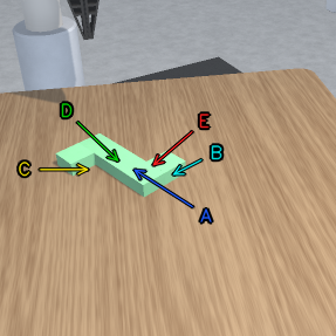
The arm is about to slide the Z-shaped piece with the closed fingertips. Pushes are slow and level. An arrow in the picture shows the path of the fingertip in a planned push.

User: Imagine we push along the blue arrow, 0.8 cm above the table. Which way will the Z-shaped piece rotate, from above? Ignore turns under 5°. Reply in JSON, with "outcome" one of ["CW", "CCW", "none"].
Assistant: {"outcome": "none"}
